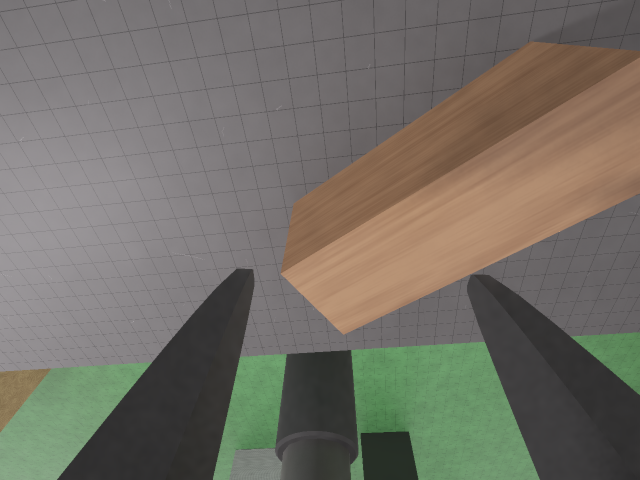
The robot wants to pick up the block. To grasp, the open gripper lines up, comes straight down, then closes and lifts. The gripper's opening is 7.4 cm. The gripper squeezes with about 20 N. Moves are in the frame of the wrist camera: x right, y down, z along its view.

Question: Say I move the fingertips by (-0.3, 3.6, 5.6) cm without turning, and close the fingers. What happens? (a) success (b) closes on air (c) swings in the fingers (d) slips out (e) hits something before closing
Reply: b

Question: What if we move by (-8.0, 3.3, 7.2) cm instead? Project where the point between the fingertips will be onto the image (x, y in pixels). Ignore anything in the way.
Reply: (203, 322)

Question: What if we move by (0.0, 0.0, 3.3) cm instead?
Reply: (351, 269)

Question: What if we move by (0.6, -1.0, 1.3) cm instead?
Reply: (372, 247)

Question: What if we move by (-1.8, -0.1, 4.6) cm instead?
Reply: (312, 265)

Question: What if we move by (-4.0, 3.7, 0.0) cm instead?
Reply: (245, 386)

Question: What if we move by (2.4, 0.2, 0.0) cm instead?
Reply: (430, 283)

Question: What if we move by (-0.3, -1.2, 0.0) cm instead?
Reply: (351, 243)

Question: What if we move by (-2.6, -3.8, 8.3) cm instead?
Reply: (299, 198)
